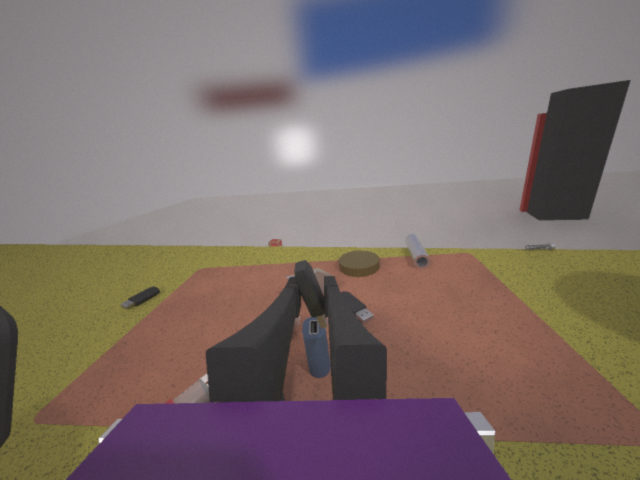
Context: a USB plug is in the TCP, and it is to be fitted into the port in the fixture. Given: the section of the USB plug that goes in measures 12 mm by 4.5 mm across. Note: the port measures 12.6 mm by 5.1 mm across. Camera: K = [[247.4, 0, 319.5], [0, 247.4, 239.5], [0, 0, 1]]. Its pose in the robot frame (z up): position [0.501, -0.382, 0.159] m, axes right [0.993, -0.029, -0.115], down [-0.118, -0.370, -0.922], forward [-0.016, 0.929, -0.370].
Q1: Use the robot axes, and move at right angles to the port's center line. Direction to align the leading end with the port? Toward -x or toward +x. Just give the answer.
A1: -x
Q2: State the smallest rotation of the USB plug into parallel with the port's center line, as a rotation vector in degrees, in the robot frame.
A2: [-4, 12, 0]
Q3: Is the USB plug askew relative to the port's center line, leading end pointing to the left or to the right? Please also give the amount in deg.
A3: 12 degrees right
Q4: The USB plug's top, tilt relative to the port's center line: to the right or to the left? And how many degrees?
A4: 12 degrees left
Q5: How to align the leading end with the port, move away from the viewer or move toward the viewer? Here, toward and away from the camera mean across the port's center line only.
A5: Away
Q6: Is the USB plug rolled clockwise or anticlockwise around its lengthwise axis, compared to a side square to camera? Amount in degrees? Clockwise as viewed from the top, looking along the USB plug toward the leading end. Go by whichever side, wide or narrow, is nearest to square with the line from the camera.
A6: 16 degrees clockwise
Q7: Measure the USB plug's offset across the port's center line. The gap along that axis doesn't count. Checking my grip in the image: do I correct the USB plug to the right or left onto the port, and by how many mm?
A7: Left, 7.6 mm
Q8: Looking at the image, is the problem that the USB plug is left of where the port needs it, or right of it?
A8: It's right of it.
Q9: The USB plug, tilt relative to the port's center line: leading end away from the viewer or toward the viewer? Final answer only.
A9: Away
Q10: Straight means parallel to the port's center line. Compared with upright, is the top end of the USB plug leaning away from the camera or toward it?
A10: toward
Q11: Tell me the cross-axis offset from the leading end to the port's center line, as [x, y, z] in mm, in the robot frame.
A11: [-8.1, 6.8, 0.0]
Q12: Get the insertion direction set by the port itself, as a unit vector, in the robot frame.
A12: [0.00, 0.00, -1.00]
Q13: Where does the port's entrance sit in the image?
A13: [313, 326]
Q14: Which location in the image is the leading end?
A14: [324, 321]
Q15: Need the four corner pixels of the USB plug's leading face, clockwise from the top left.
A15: [320, 315], [327, 314], [327, 327], [321, 329]
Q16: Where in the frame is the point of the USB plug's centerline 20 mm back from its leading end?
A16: [314, 299]
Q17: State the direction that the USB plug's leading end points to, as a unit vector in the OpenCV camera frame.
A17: [0.31, 0.85, 0.42]
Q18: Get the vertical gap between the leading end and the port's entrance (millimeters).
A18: 9.4
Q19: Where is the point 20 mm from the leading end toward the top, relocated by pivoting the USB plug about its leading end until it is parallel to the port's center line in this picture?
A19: [320, 296]
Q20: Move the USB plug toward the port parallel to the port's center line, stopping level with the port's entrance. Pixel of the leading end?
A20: [325, 332]
